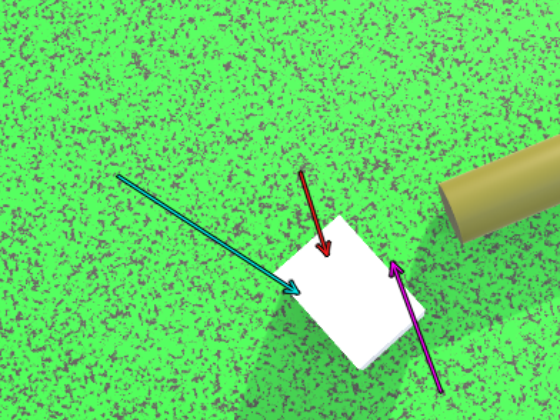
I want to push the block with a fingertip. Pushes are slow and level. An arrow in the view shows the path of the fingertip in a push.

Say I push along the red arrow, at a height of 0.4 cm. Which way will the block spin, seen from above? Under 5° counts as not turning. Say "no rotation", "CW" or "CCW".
no rotation
